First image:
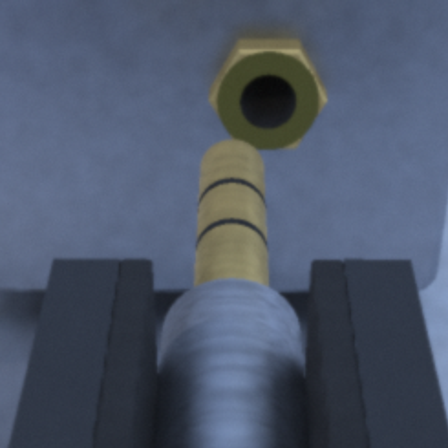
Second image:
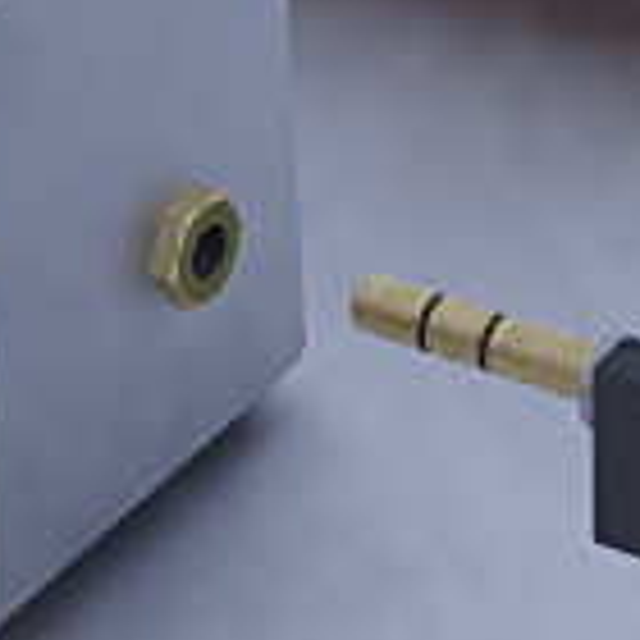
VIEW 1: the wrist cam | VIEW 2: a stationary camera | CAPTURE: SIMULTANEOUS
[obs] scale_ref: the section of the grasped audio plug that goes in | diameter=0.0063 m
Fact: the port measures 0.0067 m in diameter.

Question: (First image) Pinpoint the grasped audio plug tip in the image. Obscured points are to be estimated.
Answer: (232, 165)
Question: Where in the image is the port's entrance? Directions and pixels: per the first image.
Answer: (268, 102)
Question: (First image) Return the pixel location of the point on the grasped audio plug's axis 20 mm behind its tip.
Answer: (231, 271)
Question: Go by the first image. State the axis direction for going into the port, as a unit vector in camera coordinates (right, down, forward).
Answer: [0.02, -0.65, 0.76]
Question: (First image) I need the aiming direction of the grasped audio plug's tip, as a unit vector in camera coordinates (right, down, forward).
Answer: [0.01, -0.66, 0.76]
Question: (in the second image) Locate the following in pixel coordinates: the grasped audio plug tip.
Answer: (361, 300)
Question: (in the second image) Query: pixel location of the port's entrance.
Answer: (209, 252)
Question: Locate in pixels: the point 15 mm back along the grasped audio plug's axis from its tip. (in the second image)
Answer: (481, 338)
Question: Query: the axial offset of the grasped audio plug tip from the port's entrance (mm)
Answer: 23
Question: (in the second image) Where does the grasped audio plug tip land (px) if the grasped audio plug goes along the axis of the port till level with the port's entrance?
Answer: (185, 244)
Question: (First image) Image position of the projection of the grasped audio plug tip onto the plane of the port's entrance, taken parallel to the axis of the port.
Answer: (233, 74)
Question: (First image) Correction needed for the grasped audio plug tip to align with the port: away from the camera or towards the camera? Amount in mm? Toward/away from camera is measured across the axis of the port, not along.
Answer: 3 mm away
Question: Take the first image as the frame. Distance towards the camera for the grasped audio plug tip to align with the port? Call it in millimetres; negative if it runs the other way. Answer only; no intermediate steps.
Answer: -3
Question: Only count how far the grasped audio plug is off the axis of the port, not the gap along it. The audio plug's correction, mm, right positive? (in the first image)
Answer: 4 mm
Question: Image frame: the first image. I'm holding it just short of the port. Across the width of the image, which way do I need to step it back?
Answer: To the right.
